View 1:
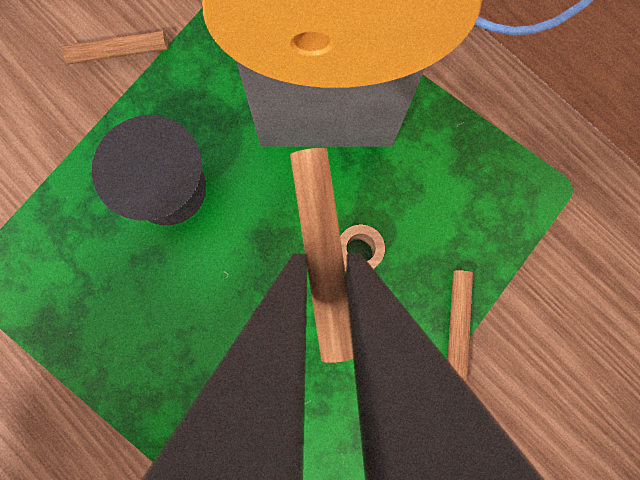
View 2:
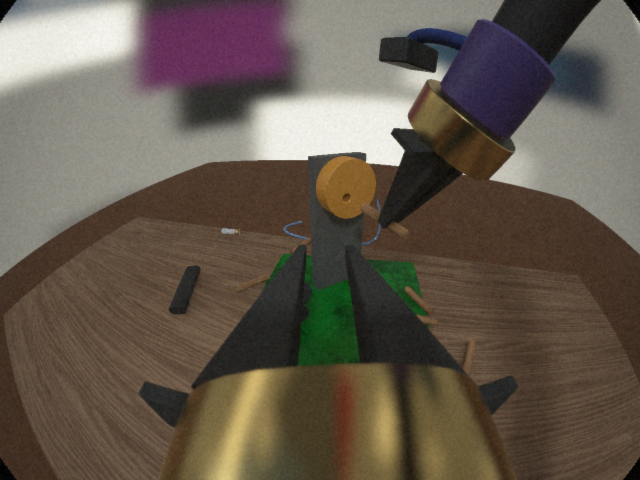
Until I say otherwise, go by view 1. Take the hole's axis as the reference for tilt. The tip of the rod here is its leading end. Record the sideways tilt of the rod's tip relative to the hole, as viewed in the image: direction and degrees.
Left, 9°
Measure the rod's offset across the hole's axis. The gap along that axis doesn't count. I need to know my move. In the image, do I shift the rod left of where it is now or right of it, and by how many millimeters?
Right of it, 0.9 mm
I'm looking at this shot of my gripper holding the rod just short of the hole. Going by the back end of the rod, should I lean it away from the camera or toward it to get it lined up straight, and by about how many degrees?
Toward the camera, 10°
